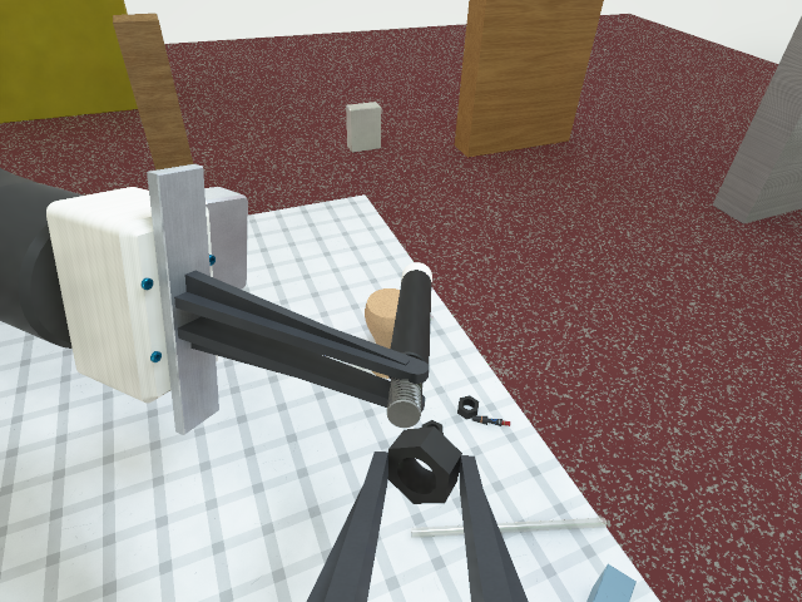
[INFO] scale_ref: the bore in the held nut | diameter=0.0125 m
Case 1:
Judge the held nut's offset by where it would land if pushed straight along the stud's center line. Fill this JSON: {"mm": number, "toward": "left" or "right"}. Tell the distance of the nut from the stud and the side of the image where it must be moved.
{"mm": 9.4, "toward": "left"}
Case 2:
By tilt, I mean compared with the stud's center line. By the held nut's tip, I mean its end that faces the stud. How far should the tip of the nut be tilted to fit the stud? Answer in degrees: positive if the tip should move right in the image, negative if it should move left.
-23°
